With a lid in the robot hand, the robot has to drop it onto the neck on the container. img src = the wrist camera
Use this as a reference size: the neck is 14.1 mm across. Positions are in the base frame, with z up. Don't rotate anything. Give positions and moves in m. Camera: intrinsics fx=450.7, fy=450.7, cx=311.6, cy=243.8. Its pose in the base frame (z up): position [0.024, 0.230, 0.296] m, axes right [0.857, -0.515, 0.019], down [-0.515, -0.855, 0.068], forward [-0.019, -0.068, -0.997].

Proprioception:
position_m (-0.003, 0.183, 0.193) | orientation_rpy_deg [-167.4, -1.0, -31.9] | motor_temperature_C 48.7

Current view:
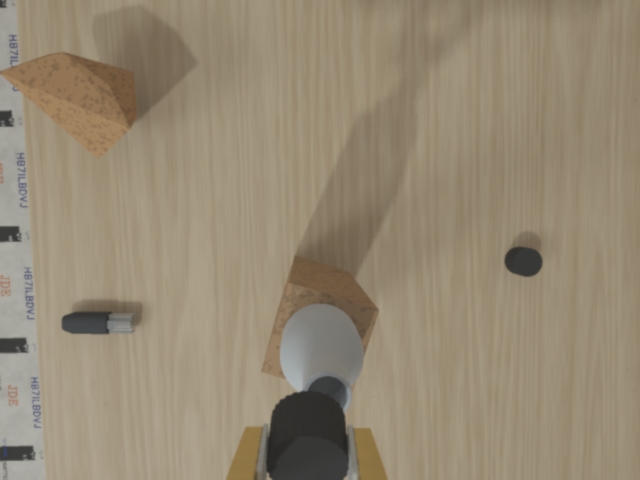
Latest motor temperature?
48.7 C
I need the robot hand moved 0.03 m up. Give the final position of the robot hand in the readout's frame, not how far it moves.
(-0.003, 0.183, 0.223)
